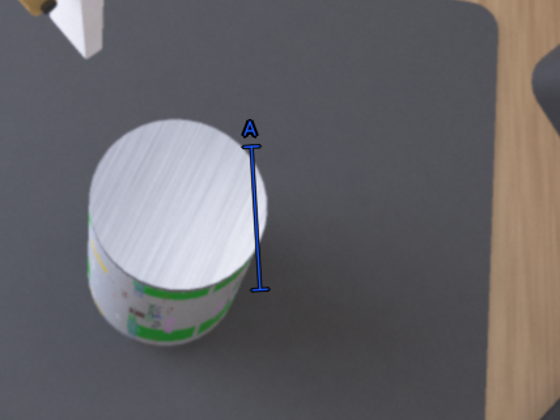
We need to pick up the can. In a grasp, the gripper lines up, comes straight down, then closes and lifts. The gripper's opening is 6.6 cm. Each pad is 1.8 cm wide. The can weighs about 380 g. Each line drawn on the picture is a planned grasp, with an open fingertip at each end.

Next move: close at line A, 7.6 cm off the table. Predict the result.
It slips out as the fingers close.
